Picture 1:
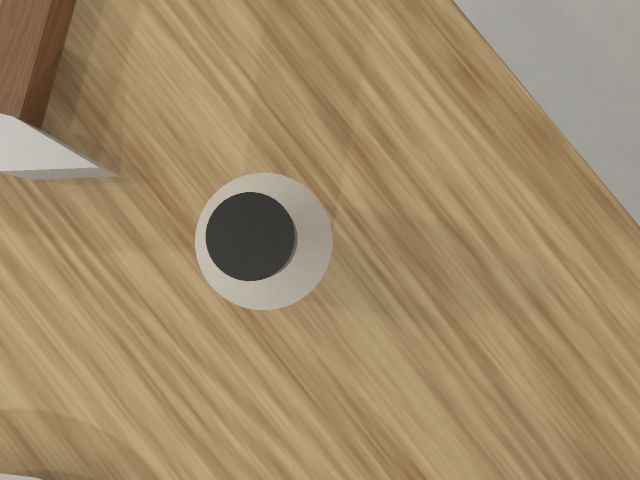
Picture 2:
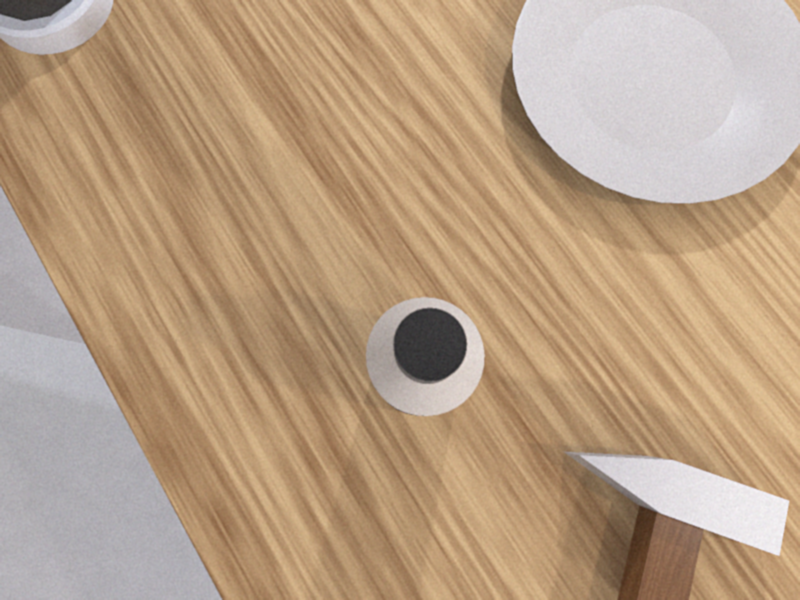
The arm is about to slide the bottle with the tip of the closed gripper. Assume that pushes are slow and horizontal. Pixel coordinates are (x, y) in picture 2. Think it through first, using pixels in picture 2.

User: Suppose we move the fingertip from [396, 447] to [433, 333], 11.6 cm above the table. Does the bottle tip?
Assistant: Center of mass: [421, 362]
The push is 11.6 cm up, and the edge of the base is 2.7 cm past the center of mass.
Tipping takes table friction over about 0.2, and most tables have more.
Answer: Yes.
